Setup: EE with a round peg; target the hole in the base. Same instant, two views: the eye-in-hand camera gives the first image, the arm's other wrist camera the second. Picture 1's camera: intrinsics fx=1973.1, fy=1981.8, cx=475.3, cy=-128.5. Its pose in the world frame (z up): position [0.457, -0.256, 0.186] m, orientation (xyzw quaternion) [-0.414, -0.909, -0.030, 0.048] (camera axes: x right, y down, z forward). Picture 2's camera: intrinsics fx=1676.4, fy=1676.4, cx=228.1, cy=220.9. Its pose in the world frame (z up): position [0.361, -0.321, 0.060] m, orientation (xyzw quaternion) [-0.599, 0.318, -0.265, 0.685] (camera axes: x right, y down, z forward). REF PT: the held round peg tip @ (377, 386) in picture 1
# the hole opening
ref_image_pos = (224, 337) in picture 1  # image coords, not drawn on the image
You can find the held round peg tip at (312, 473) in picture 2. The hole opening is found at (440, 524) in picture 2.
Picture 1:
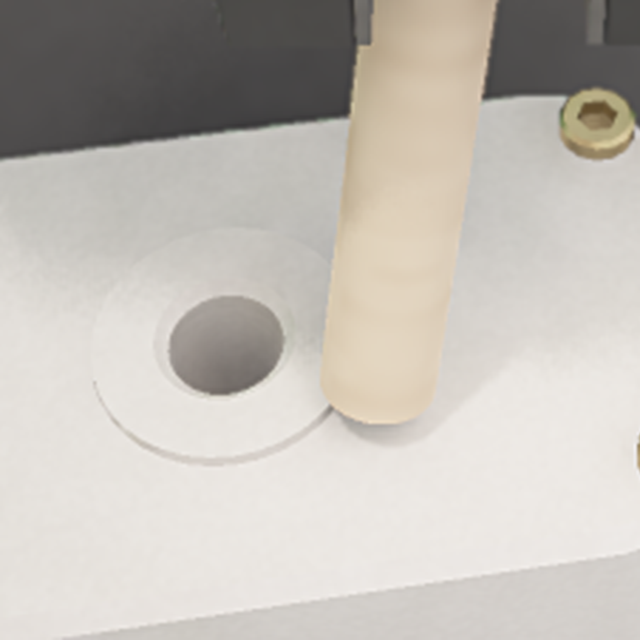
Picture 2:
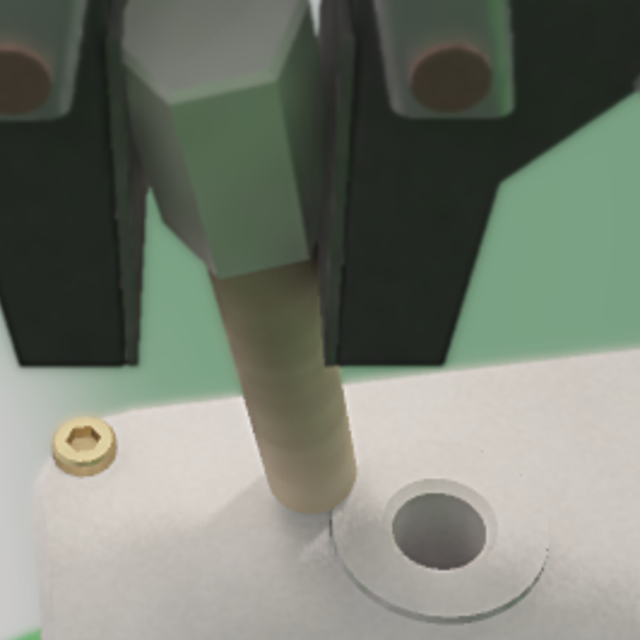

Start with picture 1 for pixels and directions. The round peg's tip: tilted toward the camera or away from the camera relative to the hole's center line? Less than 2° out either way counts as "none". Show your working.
Tip at (377, 386)
30 mm back along its center line: (426, 25)
If it were straight, that would be at (358, 106)
The difference has a component of 85.4 px away from the camera
At about 12.43 px/mm, that's 85.4 / 12.43 = 6.9 mm
Its rear end leans asin(6.9 / 30) = 13° that way, so its tip points toward the camera
Answer: toward
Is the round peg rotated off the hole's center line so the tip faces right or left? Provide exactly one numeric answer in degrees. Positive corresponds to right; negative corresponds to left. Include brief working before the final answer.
Tip at (377, 386)
30 mm back along its center line: (426, 25)
If it were straight, that would be at (358, 106)
The difference has a component of 83.4 px right
At about 16.35 px/mm, that's 83.4 / 16.35 = 5.1 mm
Its rear end leans asin(5.1 / 30) = 10° that way, so its tip points left
Answer: -10
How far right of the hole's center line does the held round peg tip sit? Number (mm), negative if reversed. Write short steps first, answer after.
Tip at (377, 386), hole at (224, 337)
Gap along the axis ≈ 1.2 mm
Pushed straight in, it lands at (378, 395)
Its miss has a component of 145.6 px right
Scale that way ≈ 14.15 px/mm
Offset = 145.6 / 14.15 = 10.3 mm
Answer: +10.3
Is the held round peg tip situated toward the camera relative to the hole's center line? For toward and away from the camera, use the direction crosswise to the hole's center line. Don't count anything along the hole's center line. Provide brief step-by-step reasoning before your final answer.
Picture 1: tip at (377, 386), hole at (224, 337)
Picture 2: tip at (312, 473), hole at (440, 524)
Let g be the gap along the axis, d the offset away from picture 1's camera, and s the offset to the right in picture 1
s ≈ 10.3 mm
In picture 1 it looks -5.3 mm out along the axis: 0.56 g + 0.82 d - 0.05 s = -5.3
In picture 2 it looks 2.7 mm out along the axis: 0.6 g - 0.75 d - 0.28 s = 2.7
Solving: g = 1.1 mm, d = -6.6 mm
Answer: yes
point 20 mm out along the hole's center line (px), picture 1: (196, 161)
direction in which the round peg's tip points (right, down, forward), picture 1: [-0.13, 0.87, 0.47]
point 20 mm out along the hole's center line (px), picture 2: (460, 374)
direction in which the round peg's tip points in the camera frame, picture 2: [0.13, 0.53, 0.84]
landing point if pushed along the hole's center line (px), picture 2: (311, 481)
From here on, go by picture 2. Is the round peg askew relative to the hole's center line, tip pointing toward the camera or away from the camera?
away
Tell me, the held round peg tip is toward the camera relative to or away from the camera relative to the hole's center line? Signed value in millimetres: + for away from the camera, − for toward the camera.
+3.3
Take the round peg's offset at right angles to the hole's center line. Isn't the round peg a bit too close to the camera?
No
